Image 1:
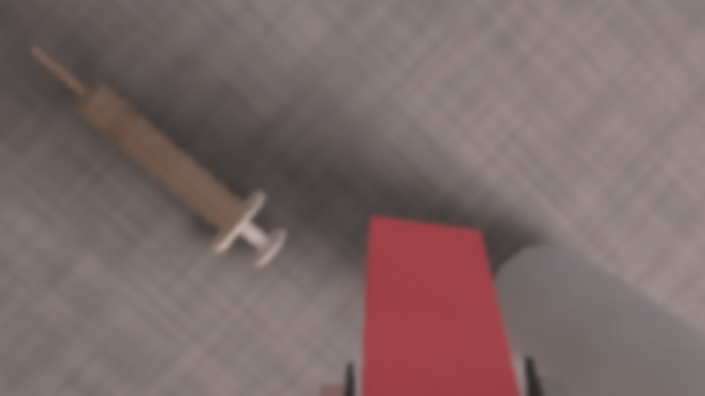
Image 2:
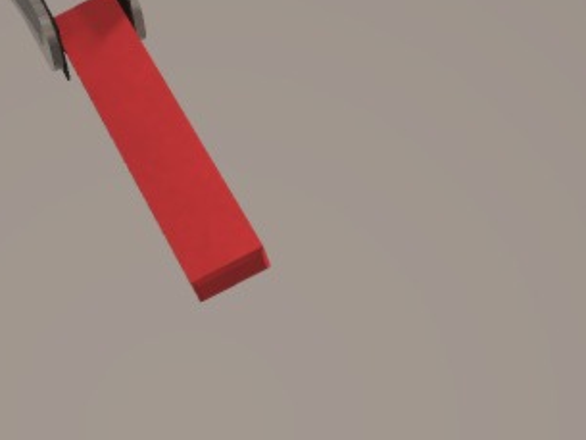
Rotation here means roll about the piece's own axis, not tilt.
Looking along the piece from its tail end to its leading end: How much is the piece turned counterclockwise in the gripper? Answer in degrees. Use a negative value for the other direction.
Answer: -10

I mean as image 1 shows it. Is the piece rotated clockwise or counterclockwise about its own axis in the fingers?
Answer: clockwise

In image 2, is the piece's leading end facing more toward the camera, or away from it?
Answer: toward

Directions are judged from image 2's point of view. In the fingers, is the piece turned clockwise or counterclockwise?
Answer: counterclockwise
